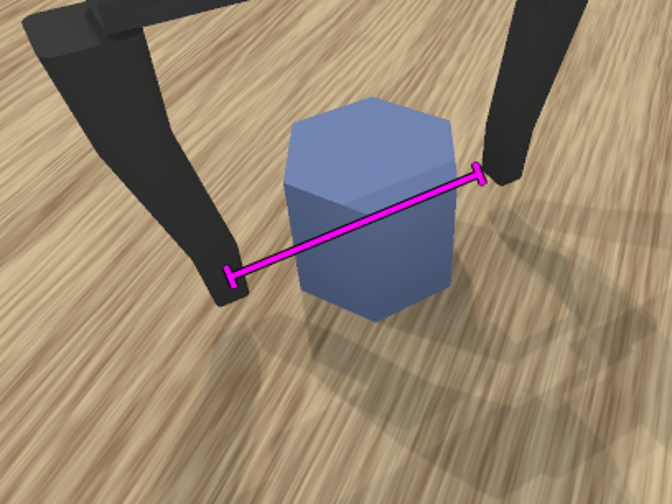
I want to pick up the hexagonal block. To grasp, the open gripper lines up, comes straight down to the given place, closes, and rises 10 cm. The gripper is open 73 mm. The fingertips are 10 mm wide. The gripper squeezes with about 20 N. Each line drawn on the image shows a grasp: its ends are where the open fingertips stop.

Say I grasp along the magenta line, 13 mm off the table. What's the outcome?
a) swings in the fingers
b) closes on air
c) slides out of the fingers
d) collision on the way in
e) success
e
